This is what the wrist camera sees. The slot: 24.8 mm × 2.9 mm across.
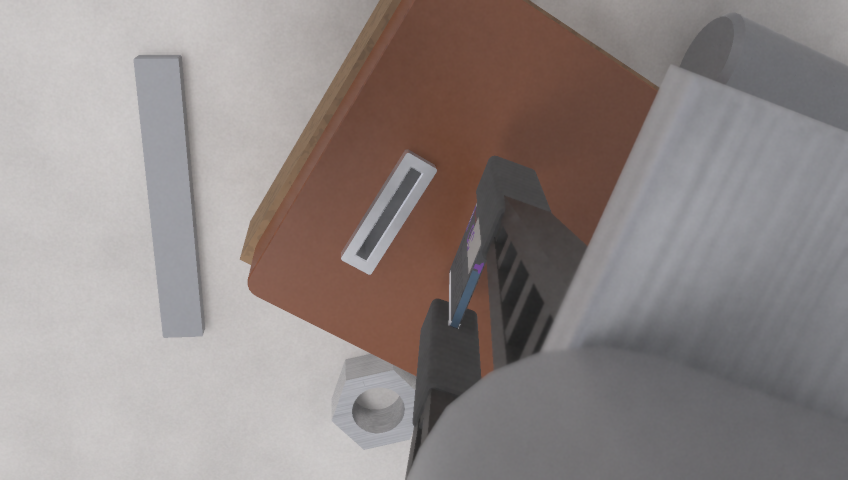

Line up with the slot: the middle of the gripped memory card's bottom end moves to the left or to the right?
left
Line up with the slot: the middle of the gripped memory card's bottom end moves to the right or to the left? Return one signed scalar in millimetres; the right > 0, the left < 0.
-17.5
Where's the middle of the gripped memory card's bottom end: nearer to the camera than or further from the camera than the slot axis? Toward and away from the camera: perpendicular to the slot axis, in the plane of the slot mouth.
further
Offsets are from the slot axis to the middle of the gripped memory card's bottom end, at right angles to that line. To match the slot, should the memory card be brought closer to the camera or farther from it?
Closer
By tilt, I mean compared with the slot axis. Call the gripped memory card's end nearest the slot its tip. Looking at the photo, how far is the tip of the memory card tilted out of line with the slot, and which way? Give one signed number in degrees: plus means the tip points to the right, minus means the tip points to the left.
7°
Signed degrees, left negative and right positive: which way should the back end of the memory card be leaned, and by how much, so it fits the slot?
+7°
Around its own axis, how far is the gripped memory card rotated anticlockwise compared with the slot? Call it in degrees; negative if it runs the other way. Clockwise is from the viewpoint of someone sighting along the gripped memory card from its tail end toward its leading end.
12
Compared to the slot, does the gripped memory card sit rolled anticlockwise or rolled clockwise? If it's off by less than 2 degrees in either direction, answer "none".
anticlockwise
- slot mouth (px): (388, 215)
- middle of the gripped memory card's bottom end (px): (471, 226)
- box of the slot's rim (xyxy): [355, 167, 421, 261]
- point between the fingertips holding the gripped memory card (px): (476, 254)
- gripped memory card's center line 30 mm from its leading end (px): (474, 272)
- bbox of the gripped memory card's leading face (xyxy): [449, 178, 494, 273]
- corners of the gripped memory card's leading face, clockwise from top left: (486, 178), (494, 181), (457, 273), (449, 270)
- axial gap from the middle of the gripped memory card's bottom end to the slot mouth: 1.8 mm
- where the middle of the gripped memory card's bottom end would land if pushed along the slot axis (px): (470, 224)
